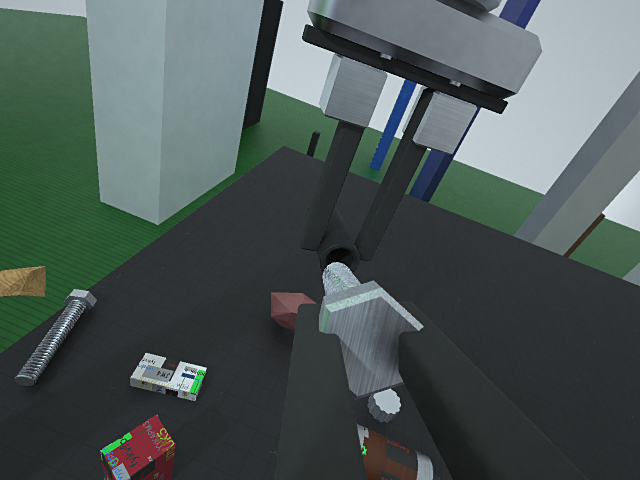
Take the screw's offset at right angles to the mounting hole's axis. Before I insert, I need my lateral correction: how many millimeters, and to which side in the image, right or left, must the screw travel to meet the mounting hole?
4 mm, right
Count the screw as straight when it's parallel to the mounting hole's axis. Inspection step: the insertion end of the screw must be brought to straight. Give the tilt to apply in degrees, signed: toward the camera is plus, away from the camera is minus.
26°
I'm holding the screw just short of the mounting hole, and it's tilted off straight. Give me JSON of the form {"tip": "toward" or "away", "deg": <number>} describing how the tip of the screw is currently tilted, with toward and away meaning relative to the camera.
{"tip": "away", "deg": 26}
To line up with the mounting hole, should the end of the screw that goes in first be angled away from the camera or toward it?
toward
